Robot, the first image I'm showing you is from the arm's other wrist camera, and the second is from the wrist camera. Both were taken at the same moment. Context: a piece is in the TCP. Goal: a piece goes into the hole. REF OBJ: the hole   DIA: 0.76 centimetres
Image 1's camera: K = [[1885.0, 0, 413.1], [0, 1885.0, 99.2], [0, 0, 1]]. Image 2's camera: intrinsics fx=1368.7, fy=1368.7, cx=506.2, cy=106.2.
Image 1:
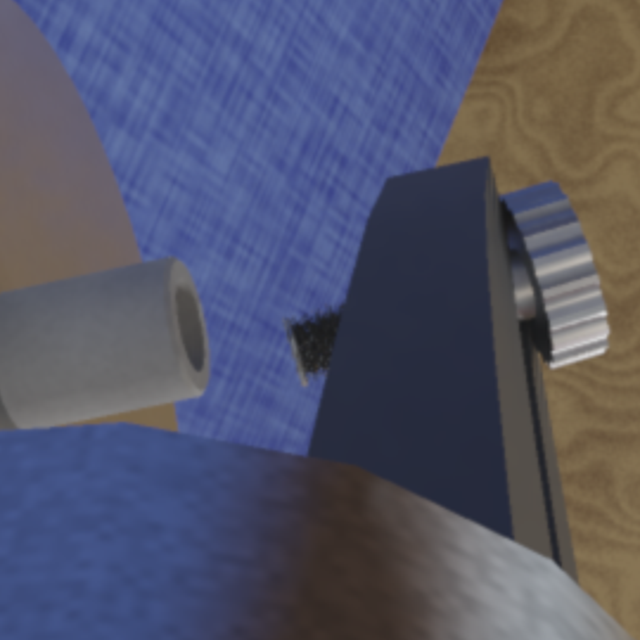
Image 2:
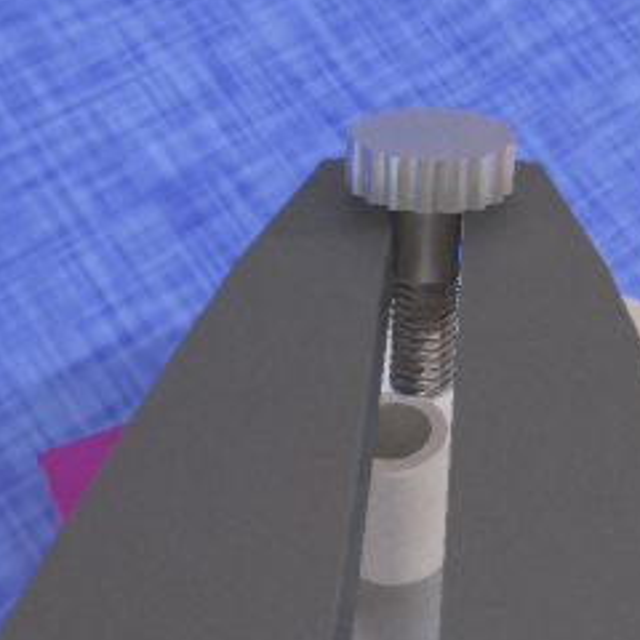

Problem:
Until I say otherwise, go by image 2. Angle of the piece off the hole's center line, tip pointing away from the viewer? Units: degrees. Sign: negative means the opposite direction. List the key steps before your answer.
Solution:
If it were straight, the piece would be seen about 48° from end-on
It's seen about 61° from end-on
Its tail end leans 61 - 48 = 13° away from the viewer, so its tip points toward the viewer
=> -13
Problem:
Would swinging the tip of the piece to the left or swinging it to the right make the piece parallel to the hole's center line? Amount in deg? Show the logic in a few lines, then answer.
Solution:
Tip at (421, 385)
20 mm back along its center line: (430, 176)
If it were straight, that would be at (417, 201)
The difference has a component of 14.3 px to the right
At about 11.95 px/mm, that's 14.3 / 11.95 = 1.2 mm
Its tail end leans asin(1.2 / 20) = 3° that way, so its tip points to the left
=> right, 3 degrees
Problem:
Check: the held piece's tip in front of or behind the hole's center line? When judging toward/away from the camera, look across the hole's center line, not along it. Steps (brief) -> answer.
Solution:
Image 2: tip at (421, 385), hole at (391, 430)
Image 1: tip at (291, 352), hole at (190, 325)
Let g be the gap along the axis, d the offset away from image 2's camera, and s the offset to the right in image 2
s ≈ 2.9 mm
In image 2 it looks 3.8 mm out along the axis: 0.72 g + 0.69 d - 0.01 s = 3.8
In image 1 it looks 7.4 mm out along the axis: 0.97 g + 0.19 d + 0.14 s = 7.4
Solving: g = 7.7 mm, d = -2.5 mm
=> in front
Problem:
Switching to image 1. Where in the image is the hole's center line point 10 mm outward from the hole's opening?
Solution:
(311, 299)
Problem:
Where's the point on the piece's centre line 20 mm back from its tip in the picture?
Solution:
(531, 279)
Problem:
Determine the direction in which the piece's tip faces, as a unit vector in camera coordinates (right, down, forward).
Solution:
[-0.95, 0.27, -0.13]
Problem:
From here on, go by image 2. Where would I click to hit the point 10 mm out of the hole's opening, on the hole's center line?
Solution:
(388, 348)
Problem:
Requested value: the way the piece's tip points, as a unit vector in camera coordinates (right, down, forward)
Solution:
[-0.06, 0.95, 0.30]
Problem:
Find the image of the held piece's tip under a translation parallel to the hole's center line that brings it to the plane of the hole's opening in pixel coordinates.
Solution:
(422, 447)
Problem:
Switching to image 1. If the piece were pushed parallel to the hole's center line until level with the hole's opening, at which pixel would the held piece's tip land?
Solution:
(198, 371)
